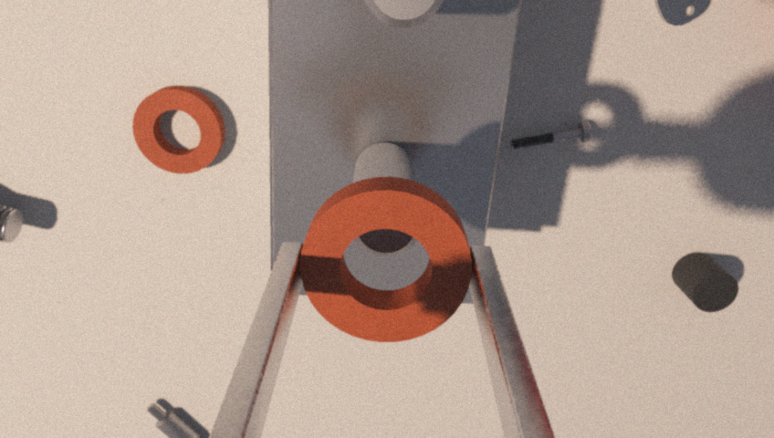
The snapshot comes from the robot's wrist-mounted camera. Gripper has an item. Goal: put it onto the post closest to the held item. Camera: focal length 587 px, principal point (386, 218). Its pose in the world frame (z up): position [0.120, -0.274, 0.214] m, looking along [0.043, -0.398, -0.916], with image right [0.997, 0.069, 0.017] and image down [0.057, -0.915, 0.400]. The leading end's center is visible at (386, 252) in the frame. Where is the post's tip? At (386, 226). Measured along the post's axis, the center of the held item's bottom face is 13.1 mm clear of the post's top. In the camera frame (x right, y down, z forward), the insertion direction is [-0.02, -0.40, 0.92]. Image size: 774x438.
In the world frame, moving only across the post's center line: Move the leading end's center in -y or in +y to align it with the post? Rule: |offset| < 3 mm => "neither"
neither
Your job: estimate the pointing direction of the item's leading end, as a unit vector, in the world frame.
[0.04, 0.00, -1.00]
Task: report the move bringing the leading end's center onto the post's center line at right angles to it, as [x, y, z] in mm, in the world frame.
[0.0, 1.1, 0.0]
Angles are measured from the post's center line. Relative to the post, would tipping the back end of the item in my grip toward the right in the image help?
Yes
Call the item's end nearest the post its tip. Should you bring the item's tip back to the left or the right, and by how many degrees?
The left, 2°
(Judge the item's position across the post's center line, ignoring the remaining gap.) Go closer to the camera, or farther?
Closer.
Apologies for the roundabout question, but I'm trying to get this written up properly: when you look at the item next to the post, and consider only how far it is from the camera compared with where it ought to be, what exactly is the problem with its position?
It's too far from the camera
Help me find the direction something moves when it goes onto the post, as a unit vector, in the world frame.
[0.00, 0.00, -1.00]
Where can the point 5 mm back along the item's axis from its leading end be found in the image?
(386, 262)
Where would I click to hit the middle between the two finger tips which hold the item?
(386, 258)
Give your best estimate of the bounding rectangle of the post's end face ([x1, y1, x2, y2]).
[356, 199, 415, 252]
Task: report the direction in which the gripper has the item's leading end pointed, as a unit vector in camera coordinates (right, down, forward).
[0.02, -0.40, 0.92]
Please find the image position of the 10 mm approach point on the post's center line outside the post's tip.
(386, 243)
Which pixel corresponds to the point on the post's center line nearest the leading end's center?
(387, 248)
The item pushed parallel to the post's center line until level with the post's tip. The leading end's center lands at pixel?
(385, 230)
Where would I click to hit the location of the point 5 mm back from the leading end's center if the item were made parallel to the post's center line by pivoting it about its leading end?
(387, 262)
